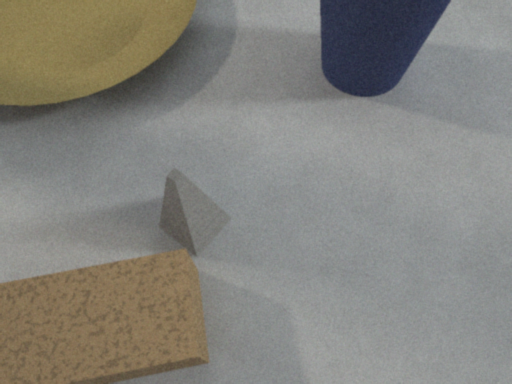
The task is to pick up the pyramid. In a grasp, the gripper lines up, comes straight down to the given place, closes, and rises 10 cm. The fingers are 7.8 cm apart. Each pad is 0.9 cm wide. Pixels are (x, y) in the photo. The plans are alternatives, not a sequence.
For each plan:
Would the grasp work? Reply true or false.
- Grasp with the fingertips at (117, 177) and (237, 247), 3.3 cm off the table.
true
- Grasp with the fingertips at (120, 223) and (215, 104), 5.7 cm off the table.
false
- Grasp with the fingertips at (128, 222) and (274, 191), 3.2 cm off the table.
false
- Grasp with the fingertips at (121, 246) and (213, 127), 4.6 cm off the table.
true
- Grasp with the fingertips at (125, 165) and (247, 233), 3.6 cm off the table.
true
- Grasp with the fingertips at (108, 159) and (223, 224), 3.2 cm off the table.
true
